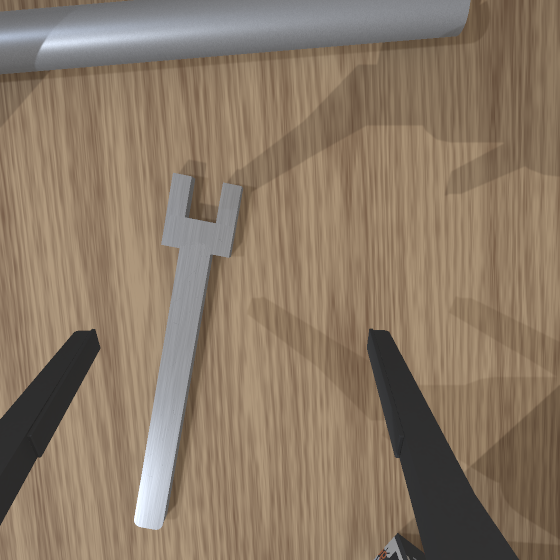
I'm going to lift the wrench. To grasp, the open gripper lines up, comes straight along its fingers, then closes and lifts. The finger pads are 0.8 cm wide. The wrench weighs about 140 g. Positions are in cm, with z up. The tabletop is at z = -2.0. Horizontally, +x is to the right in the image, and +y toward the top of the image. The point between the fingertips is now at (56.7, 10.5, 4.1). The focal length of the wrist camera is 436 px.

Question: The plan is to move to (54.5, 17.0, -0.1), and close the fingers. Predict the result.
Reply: The fingers miss it, and close on air.

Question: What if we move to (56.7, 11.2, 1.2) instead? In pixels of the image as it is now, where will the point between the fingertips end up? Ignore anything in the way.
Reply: (241, 301)

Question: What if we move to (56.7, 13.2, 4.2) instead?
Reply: (231, 248)

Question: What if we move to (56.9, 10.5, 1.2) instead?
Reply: (247, 318)

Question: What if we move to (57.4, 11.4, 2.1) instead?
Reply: (258, 297)

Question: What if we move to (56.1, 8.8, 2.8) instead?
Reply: (219, 378)

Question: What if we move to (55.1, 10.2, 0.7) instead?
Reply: (199, 324)
